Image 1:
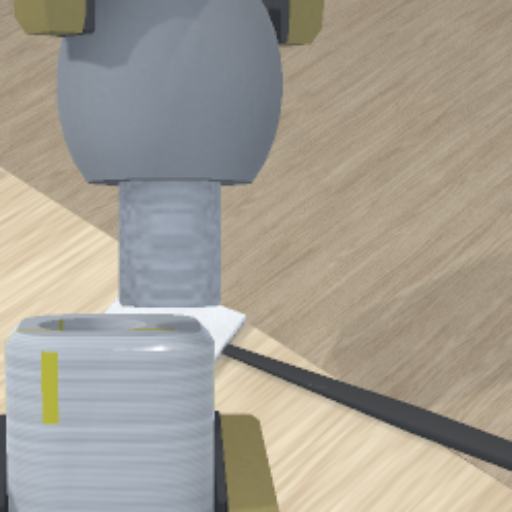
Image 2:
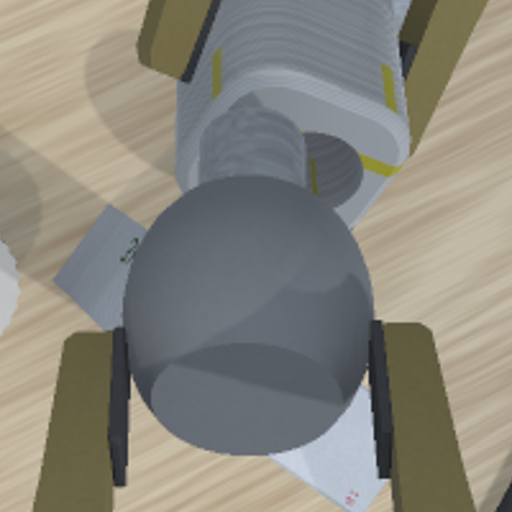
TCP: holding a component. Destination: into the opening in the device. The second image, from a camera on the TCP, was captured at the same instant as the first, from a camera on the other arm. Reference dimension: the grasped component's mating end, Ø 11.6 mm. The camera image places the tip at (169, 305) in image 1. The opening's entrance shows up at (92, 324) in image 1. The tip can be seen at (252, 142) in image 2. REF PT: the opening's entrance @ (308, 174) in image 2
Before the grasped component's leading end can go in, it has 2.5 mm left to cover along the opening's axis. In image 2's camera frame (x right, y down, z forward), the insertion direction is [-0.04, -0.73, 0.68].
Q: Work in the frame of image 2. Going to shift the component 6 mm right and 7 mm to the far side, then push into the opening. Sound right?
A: No. Swing the component's rear end 2 degrees right and 4 degrees to the near side, pivoting on its tip. Then make that move, and guide it straight in.
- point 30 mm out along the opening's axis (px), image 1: (88, 59)
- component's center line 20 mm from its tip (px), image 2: (249, 281)
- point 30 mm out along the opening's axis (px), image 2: (321, 373)
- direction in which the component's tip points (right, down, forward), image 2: [0.00, -0.77, 0.63]
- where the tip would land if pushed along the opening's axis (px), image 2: (252, 127)
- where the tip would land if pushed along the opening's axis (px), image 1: (170, 327)

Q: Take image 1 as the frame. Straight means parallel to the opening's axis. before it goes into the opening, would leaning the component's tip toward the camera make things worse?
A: yes

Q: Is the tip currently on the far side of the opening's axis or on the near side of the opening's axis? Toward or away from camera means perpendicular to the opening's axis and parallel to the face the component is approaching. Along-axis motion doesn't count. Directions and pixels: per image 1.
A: near side

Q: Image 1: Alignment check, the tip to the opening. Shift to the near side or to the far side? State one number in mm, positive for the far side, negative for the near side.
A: 3
